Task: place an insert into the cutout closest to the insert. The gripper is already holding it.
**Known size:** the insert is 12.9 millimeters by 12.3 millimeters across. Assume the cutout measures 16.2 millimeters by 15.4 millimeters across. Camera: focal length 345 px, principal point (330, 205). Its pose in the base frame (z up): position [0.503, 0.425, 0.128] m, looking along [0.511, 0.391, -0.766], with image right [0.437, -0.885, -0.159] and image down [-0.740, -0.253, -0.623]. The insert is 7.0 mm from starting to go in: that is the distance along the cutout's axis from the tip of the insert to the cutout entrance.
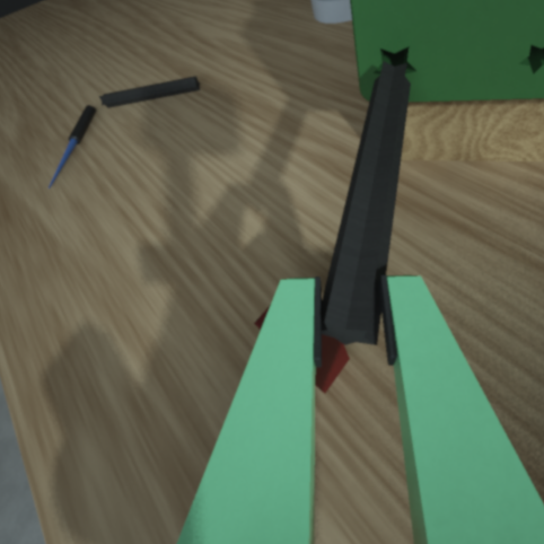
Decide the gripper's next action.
Roll the insert 8° counterclockwise, as seen from its rear end. Then push it straight in.
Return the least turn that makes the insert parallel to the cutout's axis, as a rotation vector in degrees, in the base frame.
[0, 0, 2]
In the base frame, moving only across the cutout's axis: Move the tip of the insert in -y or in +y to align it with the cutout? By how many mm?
0 mm
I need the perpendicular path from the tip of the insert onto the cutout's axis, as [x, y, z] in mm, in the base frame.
[0.0, 0.0, 0.1]
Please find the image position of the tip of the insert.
(393, 76)
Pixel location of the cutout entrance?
(394, 65)
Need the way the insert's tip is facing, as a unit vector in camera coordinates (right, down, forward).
[0.21, -0.78, 0.59]
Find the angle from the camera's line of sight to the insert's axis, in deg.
32°
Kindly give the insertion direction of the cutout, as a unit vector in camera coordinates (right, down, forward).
[0.18, -0.78, 0.60]
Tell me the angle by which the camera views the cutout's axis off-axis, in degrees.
30°
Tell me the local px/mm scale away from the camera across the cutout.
2.6
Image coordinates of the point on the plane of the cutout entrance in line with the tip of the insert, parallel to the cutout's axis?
(394, 65)
